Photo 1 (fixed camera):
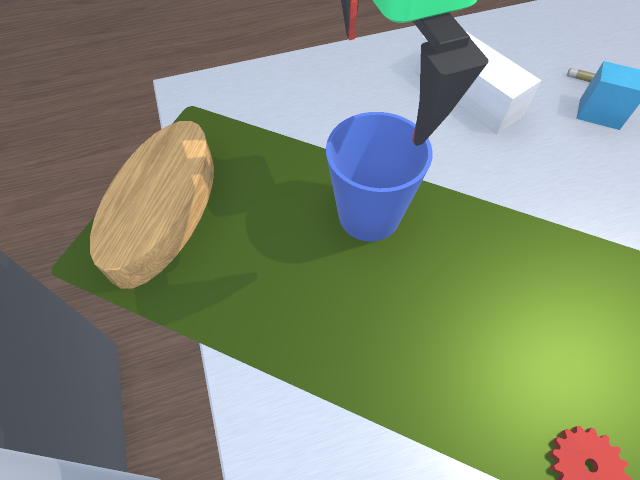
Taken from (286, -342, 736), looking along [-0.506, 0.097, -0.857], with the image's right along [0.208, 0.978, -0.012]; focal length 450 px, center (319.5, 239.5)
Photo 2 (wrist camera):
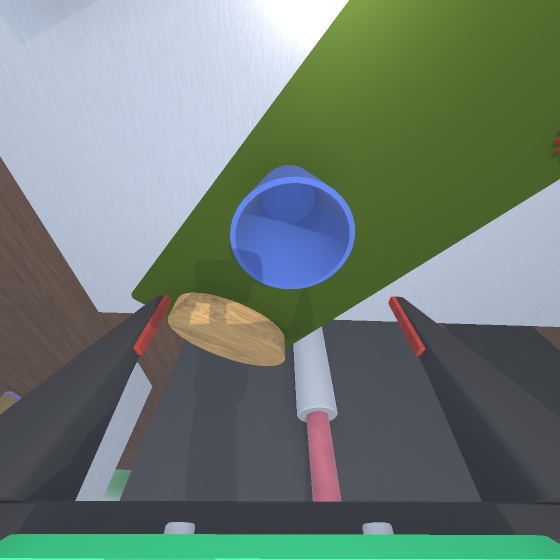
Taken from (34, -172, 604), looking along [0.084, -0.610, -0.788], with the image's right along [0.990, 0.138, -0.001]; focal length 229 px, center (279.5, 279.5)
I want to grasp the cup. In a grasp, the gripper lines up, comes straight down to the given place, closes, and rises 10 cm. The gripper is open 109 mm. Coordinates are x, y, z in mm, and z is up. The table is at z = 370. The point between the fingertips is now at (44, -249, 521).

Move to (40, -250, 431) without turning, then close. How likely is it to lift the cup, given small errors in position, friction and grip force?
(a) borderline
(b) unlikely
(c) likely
a

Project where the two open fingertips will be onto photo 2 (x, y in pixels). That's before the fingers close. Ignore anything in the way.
(206, 223) and (341, 224)
